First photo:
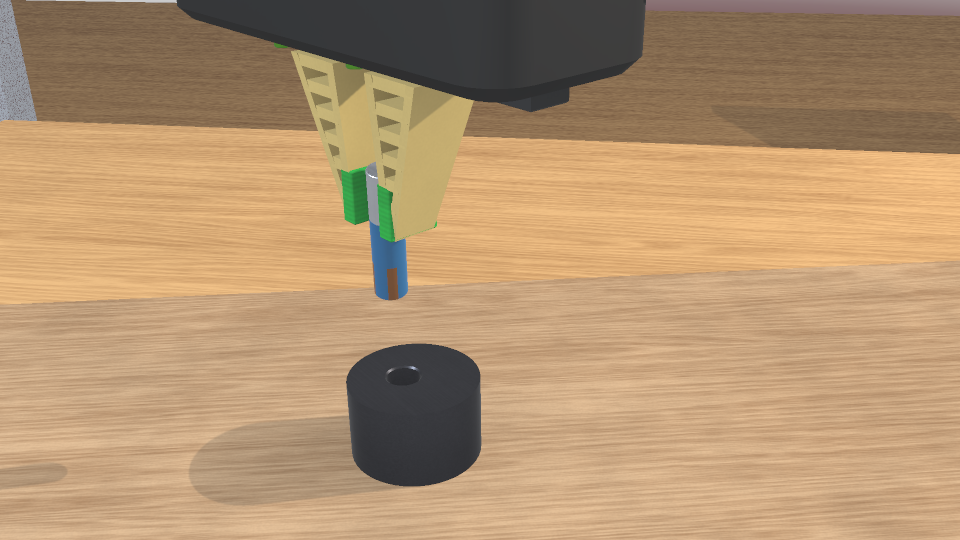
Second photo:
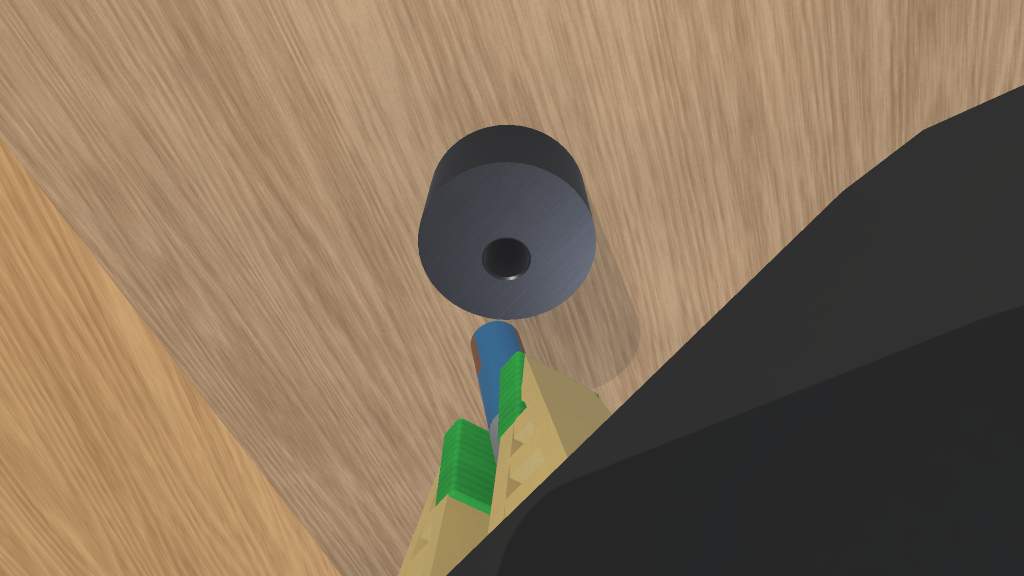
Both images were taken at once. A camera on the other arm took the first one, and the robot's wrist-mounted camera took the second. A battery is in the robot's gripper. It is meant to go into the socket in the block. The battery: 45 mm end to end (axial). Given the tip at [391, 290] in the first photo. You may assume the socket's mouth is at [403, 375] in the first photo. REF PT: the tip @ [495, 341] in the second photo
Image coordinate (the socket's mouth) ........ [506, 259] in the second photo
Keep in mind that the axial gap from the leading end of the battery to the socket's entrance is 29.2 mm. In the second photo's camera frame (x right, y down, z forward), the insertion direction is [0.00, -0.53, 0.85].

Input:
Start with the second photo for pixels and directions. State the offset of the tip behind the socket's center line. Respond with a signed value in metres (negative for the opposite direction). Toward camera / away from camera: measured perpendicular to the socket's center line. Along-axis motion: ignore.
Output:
0.003
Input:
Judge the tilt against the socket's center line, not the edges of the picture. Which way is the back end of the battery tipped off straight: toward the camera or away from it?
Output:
The back end is tipped toward the camera.
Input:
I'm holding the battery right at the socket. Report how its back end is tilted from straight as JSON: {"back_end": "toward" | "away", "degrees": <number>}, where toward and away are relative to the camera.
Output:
{"back_end": "toward", "degrees": 4}
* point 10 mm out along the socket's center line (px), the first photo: [402, 348]
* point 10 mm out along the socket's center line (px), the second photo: [506, 280]
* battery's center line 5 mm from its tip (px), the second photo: [498, 354]
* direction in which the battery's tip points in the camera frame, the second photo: [-0.17, -0.47, 0.87]
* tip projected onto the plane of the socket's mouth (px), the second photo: [497, 270]
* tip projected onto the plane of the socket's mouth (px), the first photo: [395, 370]
